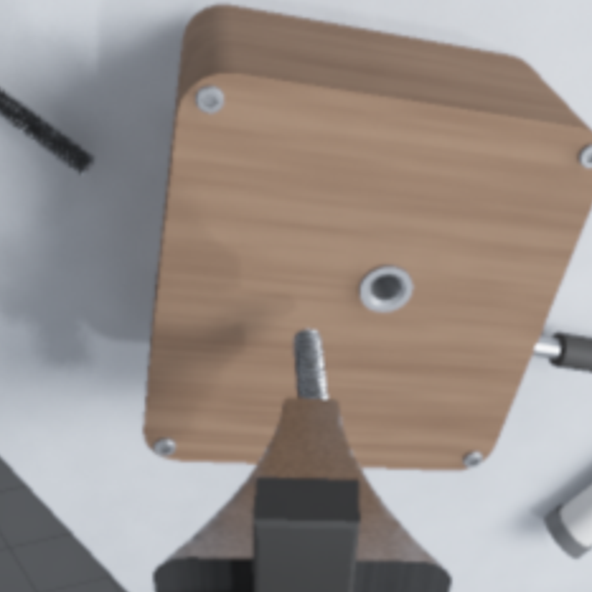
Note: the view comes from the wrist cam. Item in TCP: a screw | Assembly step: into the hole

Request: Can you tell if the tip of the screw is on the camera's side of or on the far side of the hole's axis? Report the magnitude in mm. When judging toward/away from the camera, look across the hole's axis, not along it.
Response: 0.2 mm to the far side
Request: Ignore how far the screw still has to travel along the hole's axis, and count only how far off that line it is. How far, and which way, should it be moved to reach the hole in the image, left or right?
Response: 19.2 mm right
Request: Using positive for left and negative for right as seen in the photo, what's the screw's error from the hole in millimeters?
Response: +19.2 mm
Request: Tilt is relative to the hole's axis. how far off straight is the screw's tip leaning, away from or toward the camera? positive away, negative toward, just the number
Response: -4°
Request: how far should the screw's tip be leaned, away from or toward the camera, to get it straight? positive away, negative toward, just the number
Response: +4°
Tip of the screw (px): (306, 338)
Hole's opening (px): (386, 290)
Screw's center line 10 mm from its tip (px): (309, 372)
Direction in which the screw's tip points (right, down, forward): [-0.12, -0.61, 0.78]
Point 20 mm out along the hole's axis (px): (404, 346)
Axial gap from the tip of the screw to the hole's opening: 9.7 mm
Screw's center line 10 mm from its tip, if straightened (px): (312, 368)
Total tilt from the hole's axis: 5°
